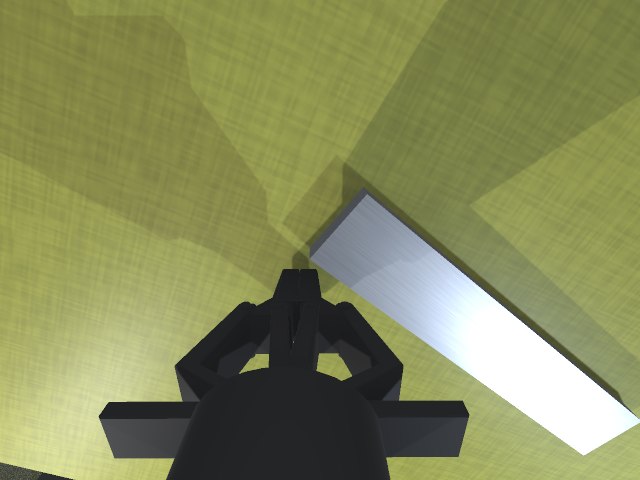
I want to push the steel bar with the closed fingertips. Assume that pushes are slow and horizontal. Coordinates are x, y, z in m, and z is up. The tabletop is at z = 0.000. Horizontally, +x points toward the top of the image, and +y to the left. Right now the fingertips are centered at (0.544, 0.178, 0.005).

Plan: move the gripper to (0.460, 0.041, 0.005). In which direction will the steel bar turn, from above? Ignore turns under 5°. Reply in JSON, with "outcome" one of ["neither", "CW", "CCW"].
{"outcome": "neither"}
